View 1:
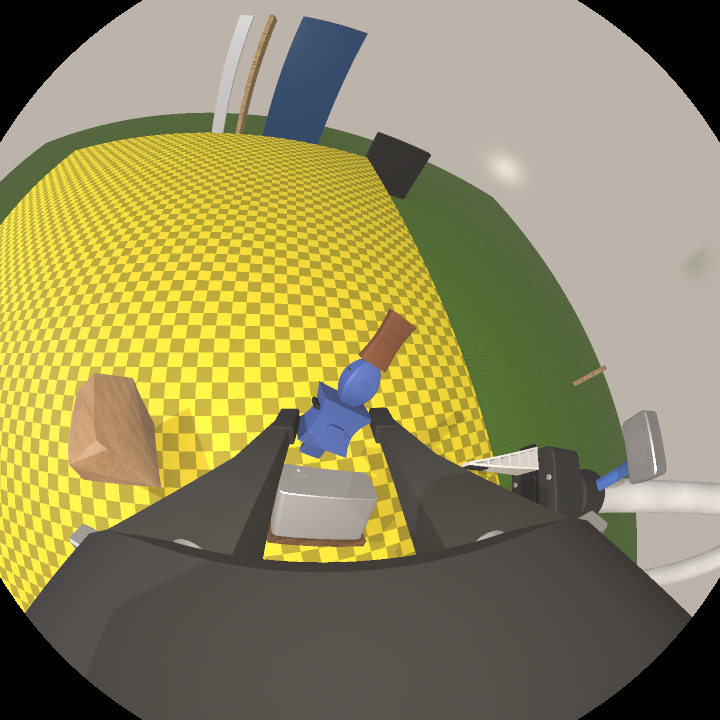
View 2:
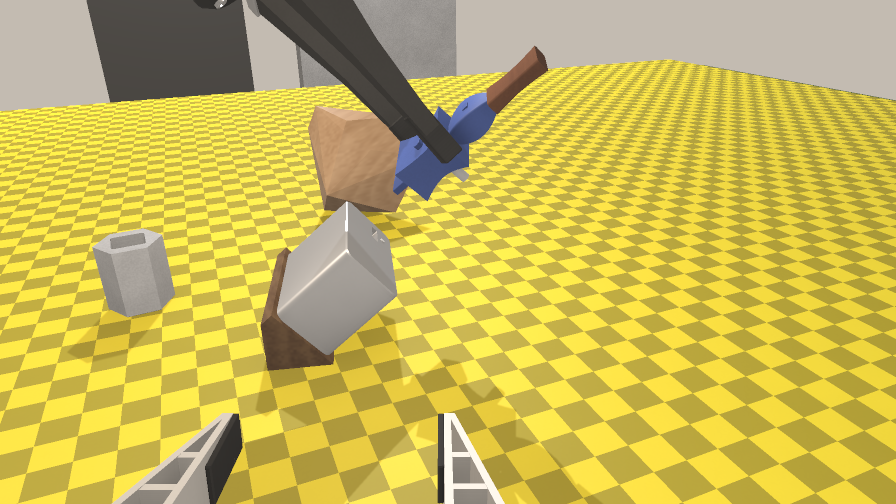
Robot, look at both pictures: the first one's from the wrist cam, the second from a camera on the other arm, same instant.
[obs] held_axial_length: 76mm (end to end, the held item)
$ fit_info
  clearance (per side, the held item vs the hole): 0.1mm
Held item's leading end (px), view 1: (309, 453)
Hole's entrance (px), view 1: (299, 475)
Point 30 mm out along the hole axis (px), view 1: (310, 428)
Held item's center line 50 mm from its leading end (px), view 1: (368, 369)
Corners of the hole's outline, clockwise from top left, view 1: (288, 472), (309, 474), (309, 478), (288, 475)
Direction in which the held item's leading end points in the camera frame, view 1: [-0.56, 0.82, 0.12]
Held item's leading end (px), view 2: (396, 185)
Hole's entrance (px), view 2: (374, 234)
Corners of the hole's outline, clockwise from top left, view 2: (371, 226), (376, 231), (378, 242), (372, 237)
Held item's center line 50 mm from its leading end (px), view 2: (486, 106)
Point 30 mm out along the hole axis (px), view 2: (427, 186)
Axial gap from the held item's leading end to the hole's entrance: 21.1 mm
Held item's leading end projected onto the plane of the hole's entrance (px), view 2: (358, 219)
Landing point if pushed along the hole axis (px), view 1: (301, 486)
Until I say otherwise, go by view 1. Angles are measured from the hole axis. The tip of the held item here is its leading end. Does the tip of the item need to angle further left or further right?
Further right
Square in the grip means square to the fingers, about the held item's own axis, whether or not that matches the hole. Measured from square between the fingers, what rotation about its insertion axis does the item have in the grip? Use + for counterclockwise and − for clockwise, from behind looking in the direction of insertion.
13.4°
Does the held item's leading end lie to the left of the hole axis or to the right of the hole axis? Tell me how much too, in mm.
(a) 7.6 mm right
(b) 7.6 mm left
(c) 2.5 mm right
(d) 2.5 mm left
c
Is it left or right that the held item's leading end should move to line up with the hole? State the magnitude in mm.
Left, 2.5 mm
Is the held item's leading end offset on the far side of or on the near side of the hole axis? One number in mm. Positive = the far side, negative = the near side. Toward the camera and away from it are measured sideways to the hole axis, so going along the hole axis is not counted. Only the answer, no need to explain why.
-9.0
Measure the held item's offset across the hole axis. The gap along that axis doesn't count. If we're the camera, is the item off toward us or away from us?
toward us
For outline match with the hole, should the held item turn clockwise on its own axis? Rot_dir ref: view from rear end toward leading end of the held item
Yes
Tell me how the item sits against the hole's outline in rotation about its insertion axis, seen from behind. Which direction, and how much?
Counterclockwise, 4.4 degrees
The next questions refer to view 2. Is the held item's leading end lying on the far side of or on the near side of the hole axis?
Near side
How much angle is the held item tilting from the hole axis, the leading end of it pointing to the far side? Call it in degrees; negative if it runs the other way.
+17.9
